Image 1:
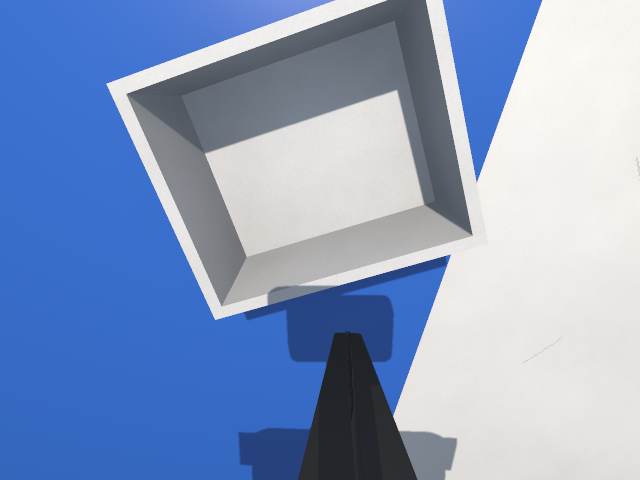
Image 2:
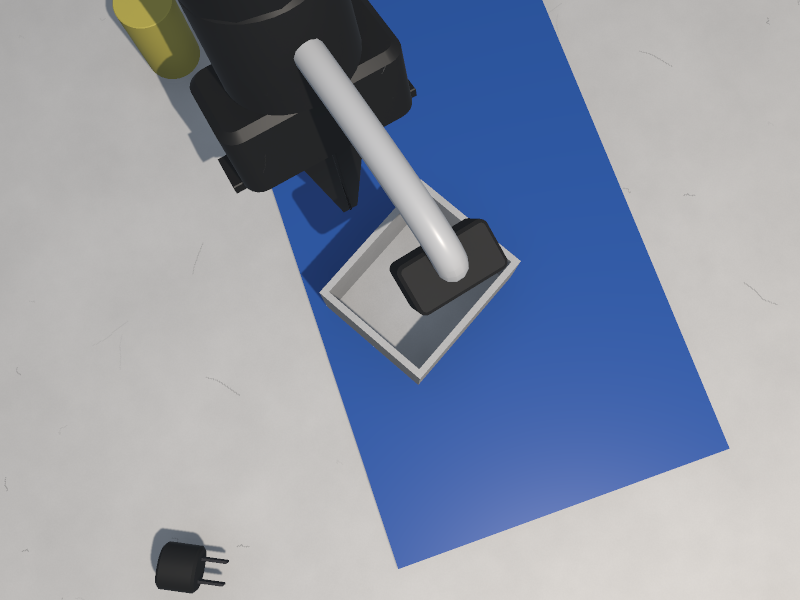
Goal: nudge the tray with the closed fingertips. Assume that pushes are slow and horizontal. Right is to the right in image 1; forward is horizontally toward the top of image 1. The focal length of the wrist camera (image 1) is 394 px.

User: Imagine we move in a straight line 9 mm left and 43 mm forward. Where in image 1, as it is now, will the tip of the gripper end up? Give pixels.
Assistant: (322, 222)

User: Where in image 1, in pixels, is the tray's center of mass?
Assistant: (312, 155)

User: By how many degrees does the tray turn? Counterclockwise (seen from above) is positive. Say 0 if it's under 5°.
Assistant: 0
